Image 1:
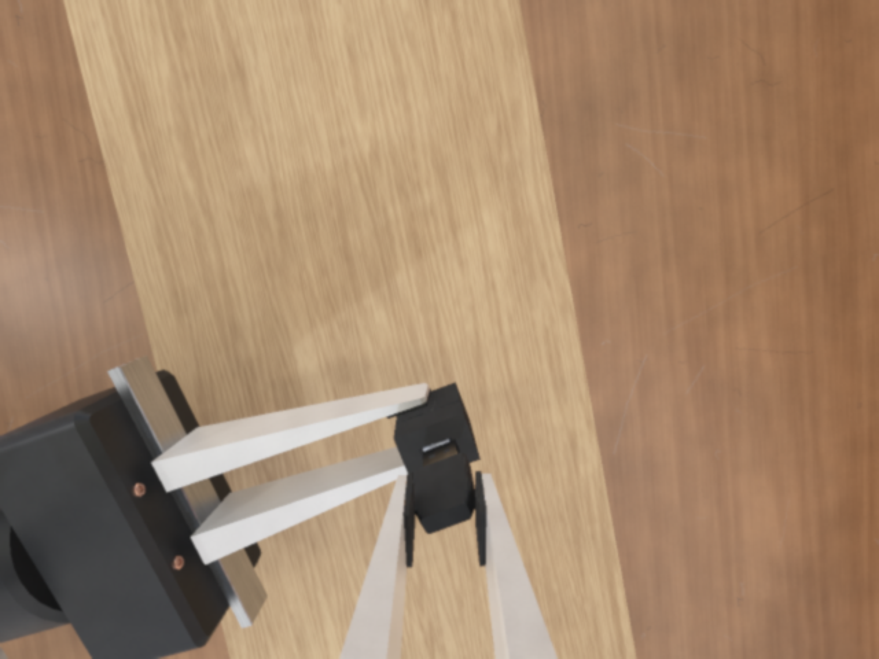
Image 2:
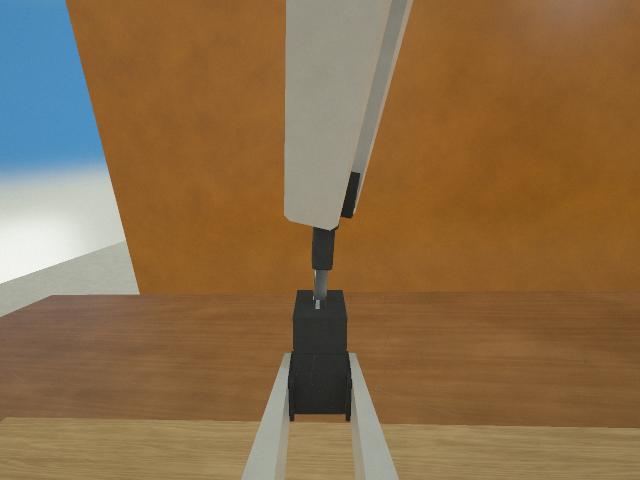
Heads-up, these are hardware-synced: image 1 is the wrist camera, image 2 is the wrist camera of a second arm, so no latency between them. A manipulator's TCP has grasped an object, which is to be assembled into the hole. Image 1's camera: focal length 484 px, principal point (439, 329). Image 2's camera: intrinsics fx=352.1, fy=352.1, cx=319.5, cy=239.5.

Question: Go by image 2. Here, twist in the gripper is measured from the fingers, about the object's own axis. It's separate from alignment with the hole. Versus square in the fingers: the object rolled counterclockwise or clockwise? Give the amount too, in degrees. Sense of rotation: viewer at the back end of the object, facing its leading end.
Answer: 21 degrees counterclockwise

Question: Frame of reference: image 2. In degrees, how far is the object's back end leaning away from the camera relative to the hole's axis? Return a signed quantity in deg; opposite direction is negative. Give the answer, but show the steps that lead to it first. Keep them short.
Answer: Leading end at (319, 293)
20 mm back along its center line: (322, 241)
If it were straight, that would be at (319, 240)
The difference has a component of 0.3 px towards the camera
At about 0.62 px/mm, that's 0.3 / 0.62 = 0.5 mm
Its back end leans asin(0.5 / 20) = 1° that way, so its leading end points away from the camera
Answer: -1

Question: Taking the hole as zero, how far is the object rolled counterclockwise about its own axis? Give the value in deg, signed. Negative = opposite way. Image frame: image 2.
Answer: 2

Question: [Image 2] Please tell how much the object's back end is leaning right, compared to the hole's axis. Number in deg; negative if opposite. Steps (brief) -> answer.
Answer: Leading end at (319, 293)
20 mm back along its center line: (322, 241)
If it were straight, that would be at (319, 240)
The difference has a component of 3.4 px right
At about 2.81 px/mm, that's 3.4 / 2.81 = 1.2 mm
Its back end leans asin(1.2 / 20) = 3° that way, so its leading end points left
Answer: 3

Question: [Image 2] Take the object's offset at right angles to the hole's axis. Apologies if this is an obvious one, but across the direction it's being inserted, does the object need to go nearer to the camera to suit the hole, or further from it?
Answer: nearer
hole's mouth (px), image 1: (437, 449)
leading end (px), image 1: (441, 450)
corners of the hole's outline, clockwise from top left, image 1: (418, 449), (451, 437), (456, 449), (423, 461)
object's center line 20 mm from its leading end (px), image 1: (443, 483)
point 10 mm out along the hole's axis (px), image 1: (438, 462)
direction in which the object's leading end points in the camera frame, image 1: [-0.03, -0.25, 0.97]
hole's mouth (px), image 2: (319, 302)
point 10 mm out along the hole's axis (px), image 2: (319, 276)
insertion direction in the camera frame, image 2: [0.00, 0.98, 0.22]
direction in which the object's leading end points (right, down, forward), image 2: [-0.06, 0.97, 0.24]
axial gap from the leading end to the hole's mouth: 2.8 mm
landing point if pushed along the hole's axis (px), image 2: (319, 300)
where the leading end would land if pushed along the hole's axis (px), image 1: (440, 447)
